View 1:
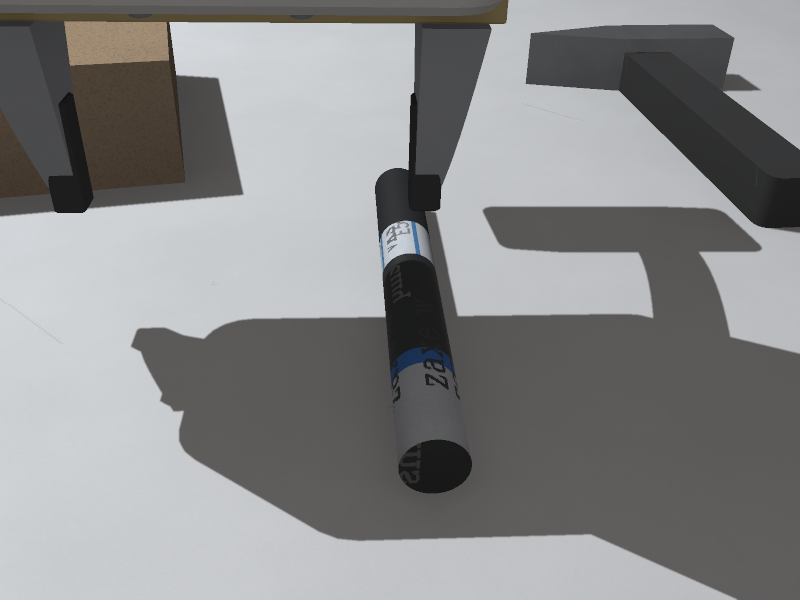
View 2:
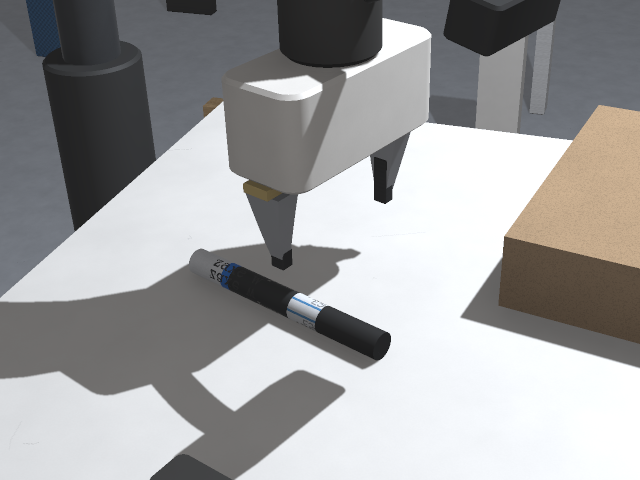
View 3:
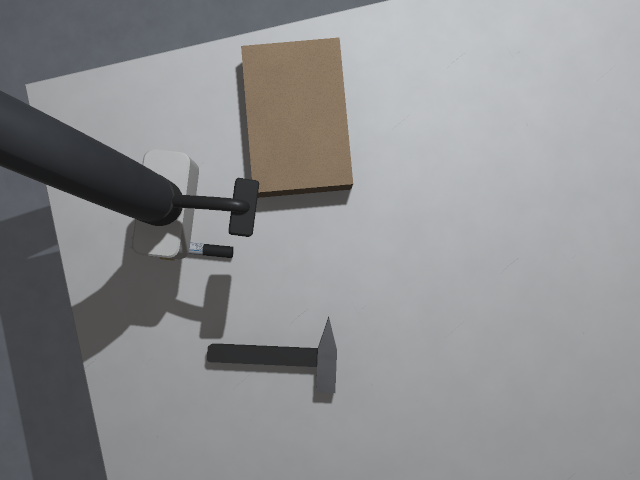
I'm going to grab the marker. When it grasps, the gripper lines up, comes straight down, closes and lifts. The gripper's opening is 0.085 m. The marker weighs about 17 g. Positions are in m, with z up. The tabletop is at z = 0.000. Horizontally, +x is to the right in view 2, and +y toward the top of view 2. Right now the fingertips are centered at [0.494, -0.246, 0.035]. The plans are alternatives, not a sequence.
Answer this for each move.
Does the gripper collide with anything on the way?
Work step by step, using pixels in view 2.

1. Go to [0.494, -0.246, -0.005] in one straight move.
Path of the gripper's tip: [335, 230] to [336, 286]
Height above the table: 0.035 m to -0.005 m
After 0.019 m, a finger hits the marker at [281, 288].
Answer: Yes

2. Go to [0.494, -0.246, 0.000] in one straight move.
Path of the gripper's tip: [335, 230] to [336, 280]
Height above the table: 0.035 m to 0.000 m
After 0.019 m, a finger hits the marker at [281, 288].
Answer: Yes
